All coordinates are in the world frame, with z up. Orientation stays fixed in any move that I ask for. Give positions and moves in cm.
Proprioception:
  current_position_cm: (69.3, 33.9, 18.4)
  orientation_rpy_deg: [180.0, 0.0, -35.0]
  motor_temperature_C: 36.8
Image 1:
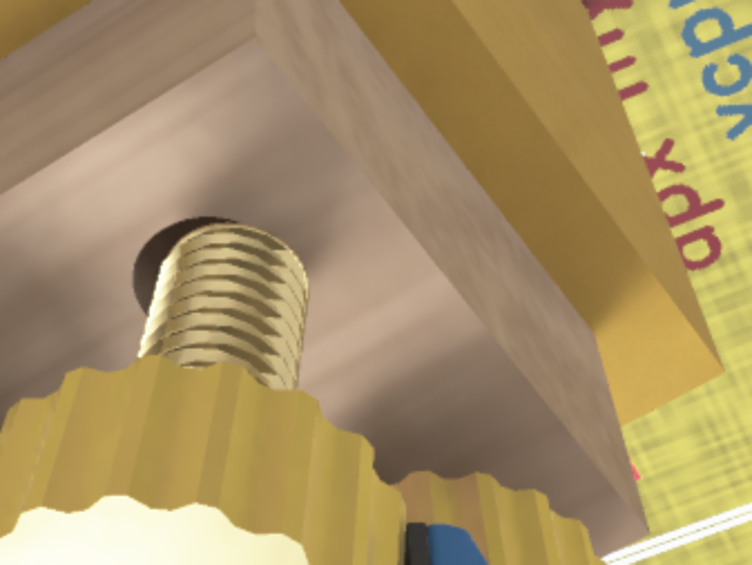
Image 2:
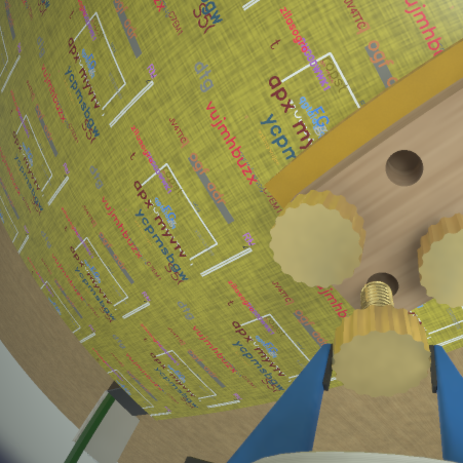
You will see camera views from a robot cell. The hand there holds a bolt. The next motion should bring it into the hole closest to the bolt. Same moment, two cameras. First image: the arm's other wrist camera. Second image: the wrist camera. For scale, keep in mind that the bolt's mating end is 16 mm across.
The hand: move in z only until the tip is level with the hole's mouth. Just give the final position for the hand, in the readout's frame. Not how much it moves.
(69.3, 33.9, 18.1)

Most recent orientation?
[180.0, 0.0, -35.0]
